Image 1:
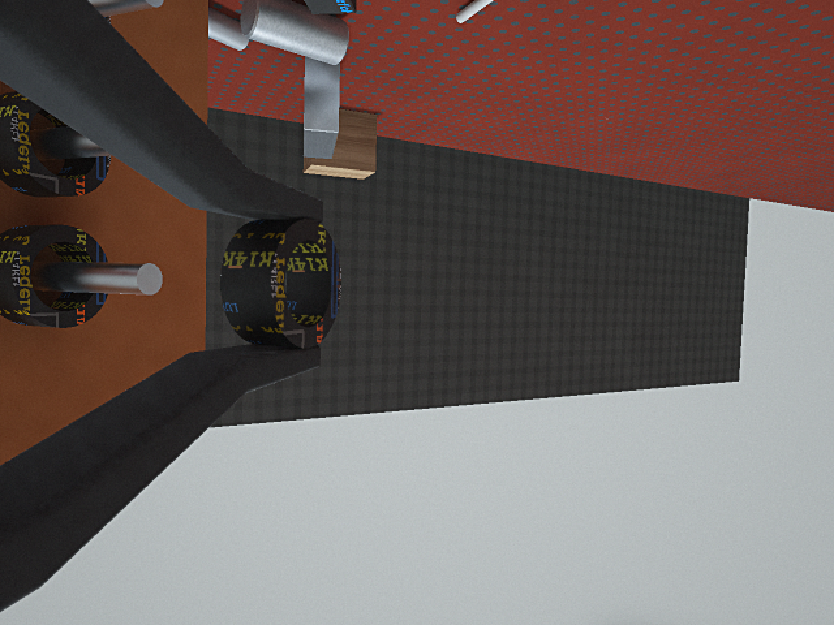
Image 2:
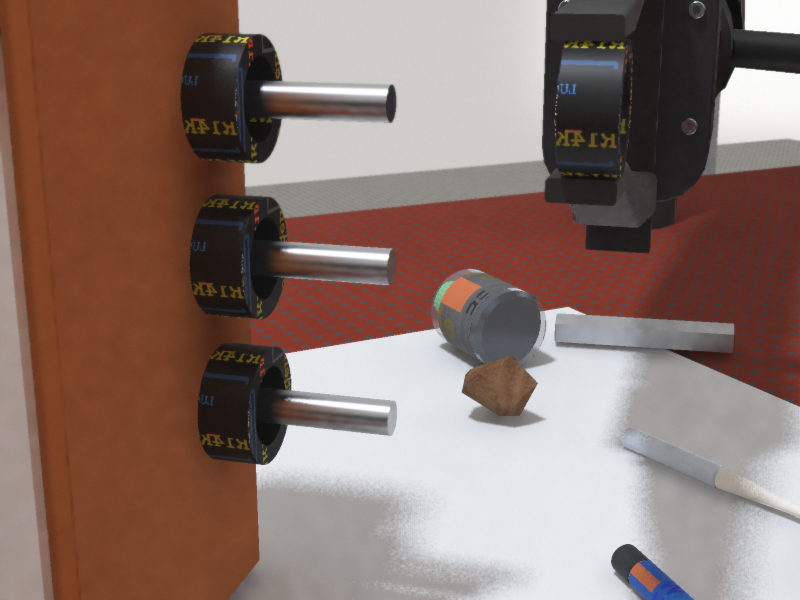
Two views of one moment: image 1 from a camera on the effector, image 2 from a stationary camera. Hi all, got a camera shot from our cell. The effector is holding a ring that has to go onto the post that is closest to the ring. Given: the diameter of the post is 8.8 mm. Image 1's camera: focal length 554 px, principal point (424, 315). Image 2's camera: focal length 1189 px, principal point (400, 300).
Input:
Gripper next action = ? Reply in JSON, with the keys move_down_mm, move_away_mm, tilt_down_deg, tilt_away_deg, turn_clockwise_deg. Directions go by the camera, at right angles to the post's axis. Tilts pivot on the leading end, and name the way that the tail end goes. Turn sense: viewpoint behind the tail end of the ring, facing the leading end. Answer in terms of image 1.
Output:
{"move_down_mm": -0.1, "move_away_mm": 3.5, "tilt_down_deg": 0, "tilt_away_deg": 0, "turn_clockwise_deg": 0}
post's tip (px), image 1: (149, 279)
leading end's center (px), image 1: (262, 282)
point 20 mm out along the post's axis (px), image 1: (208, 280)
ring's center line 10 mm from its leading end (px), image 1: (297, 283)
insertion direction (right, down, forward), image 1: [-0.94, -0.04, 0.34]
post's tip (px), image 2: (391, 103)
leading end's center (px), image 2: (564, 107)
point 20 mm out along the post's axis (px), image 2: (476, 106)
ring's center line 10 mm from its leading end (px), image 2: (609, 108)
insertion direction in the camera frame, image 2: [-0.96, -0.07, 0.26]
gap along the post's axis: 39.4 mm
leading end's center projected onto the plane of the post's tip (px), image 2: (395, 101)
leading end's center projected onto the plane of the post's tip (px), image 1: (139, 279)

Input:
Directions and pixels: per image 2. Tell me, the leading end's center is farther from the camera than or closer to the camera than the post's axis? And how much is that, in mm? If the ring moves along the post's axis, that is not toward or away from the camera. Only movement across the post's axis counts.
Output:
3.5 mm farther

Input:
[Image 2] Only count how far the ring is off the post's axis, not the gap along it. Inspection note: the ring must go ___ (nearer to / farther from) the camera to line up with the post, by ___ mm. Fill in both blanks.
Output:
Nearer to, 3.5 mm
